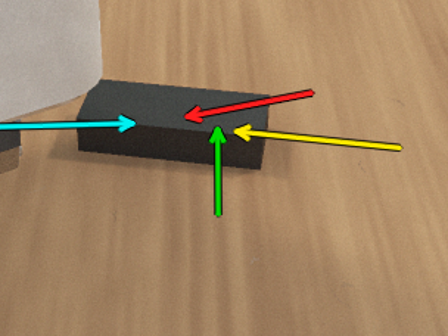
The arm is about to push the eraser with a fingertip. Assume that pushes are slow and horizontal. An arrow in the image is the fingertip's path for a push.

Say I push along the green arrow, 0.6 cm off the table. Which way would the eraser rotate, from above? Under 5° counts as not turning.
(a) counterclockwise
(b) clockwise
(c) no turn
a
